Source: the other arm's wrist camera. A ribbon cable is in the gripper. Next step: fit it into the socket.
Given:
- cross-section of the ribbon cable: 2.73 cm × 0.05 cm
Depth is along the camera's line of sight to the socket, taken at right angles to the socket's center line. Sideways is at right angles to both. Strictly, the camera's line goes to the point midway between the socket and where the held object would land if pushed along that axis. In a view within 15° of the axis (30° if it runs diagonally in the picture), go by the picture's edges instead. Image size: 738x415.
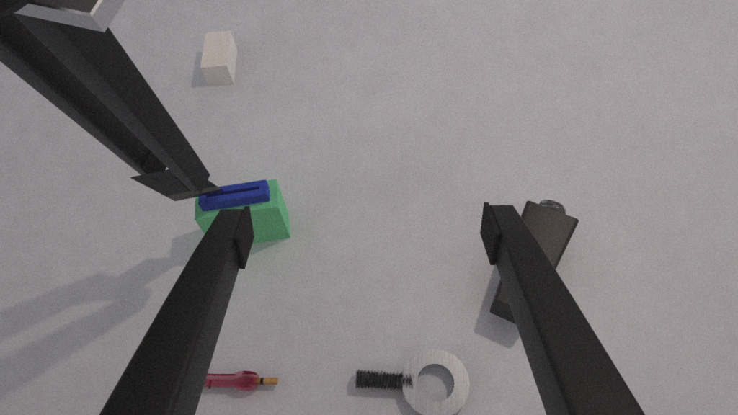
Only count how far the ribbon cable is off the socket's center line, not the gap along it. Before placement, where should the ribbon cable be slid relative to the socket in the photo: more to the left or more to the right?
It should be slid more to the right.
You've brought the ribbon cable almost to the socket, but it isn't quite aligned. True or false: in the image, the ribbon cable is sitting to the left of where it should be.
True
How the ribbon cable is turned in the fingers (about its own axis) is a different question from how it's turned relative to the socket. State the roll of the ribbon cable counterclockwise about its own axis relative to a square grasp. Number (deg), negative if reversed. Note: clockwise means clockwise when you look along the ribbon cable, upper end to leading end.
26
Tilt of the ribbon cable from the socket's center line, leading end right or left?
Right
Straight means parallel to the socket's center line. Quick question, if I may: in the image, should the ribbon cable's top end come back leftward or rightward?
It should come back 13° rightward.
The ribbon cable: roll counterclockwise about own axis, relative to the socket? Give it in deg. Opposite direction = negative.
-1
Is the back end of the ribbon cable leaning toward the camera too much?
Yes
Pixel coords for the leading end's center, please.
(199, 195)
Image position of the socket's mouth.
(232, 191)
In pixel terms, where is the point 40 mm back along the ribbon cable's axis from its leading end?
(159, 172)
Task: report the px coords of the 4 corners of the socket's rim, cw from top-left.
(205, 194), (259, 186), (259, 188), (205, 197)
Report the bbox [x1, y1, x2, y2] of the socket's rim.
[205, 186, 259, 197]
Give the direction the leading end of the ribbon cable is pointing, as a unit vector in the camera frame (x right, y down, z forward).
[0.15, 0.25, 0.96]
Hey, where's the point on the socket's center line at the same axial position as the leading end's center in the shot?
(231, 189)
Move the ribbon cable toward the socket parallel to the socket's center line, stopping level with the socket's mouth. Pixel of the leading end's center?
(200, 197)
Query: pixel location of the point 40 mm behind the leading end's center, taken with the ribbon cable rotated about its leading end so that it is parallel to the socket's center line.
(171, 150)
